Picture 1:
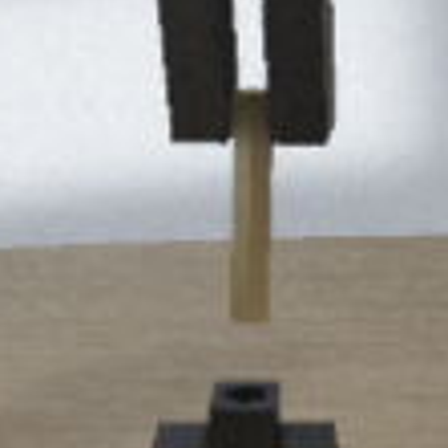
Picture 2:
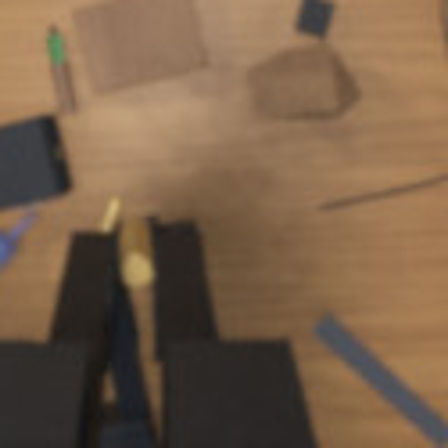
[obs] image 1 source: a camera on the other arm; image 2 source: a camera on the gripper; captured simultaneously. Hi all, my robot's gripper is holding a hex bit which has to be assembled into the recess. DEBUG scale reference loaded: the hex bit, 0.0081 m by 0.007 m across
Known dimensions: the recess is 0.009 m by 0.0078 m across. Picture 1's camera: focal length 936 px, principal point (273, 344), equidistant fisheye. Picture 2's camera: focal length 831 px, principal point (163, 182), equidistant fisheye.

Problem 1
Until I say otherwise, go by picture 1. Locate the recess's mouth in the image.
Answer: (245, 394)
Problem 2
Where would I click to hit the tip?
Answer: (250, 318)
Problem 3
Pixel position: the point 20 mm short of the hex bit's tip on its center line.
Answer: (252, 213)
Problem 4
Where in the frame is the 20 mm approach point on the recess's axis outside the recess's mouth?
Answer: (244, 287)
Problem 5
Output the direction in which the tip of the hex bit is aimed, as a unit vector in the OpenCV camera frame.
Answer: [-0.02, 0.93, 0.36]
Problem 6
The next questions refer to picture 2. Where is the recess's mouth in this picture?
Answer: (140, 256)
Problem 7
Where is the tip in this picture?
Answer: (135, 230)
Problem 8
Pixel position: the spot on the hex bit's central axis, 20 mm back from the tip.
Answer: (136, 247)
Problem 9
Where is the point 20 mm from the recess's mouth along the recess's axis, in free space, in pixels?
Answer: (139, 270)
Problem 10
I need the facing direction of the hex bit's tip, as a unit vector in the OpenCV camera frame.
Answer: [-0.04, -0.14, 0.99]
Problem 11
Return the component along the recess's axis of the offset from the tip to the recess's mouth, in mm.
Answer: 11.7
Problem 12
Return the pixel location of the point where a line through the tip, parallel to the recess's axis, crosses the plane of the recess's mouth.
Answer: (136, 224)
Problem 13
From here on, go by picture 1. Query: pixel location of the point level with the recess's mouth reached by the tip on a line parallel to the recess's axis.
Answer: (250, 377)
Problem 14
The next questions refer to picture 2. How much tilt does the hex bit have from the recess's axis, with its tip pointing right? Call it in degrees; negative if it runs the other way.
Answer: -2
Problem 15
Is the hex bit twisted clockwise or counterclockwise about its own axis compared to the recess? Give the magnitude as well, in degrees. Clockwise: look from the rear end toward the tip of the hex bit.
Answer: Unclear from this view: somewhere between 23 degrees clockwise and 6 degrees counterclockwise. A closer look or another angle would help.
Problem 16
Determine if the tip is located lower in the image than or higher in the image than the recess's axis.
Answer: higher
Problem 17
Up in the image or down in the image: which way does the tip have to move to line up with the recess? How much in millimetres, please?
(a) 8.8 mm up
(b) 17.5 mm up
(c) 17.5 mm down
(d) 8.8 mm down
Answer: d
